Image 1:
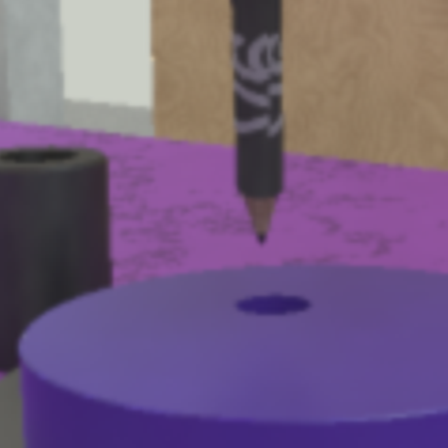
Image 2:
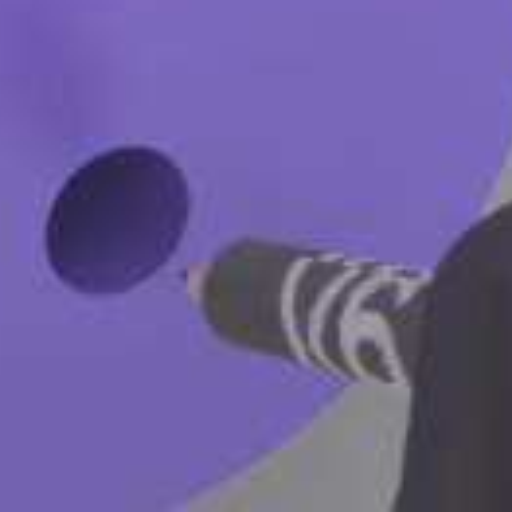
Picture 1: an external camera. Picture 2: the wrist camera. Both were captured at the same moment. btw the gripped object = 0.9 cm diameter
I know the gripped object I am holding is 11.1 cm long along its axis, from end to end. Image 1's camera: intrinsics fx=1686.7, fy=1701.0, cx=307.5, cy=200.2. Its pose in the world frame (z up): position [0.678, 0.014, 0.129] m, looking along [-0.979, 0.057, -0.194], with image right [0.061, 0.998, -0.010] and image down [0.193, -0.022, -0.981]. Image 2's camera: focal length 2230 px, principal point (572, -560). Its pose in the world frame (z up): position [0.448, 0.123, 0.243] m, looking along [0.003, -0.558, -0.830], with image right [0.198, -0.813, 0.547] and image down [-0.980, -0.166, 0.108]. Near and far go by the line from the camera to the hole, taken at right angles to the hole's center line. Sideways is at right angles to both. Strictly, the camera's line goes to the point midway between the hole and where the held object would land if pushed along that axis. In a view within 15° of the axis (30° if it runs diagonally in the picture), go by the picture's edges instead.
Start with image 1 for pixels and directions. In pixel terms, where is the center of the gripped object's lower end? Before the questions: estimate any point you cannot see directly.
(261, 244)
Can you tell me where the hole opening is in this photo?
(273, 304)
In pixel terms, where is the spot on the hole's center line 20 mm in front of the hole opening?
(271, 201)
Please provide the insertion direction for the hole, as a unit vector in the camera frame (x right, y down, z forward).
[0.01, 0.98, 0.19]
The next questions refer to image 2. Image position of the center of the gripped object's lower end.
(184, 276)
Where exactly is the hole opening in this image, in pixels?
(118, 220)
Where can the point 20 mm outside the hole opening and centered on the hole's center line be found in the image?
(203, 309)
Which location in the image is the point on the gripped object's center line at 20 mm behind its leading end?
(290, 301)
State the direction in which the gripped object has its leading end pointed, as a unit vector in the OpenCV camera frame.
[-0.59, 0.19, 0.78]
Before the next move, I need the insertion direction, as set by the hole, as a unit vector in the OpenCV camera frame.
[-0.55, -0.11, 0.83]
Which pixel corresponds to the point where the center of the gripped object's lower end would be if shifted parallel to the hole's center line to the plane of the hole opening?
(136, 226)
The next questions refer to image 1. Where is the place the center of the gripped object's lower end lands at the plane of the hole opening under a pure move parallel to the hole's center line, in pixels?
(262, 304)
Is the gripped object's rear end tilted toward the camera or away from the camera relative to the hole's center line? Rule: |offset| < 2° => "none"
Toward
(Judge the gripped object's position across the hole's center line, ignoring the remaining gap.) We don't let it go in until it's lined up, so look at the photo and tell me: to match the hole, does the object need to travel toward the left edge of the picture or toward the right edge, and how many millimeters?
Toward the right edge, 2.0 mm
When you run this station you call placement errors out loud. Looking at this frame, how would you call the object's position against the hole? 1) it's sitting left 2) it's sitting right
1
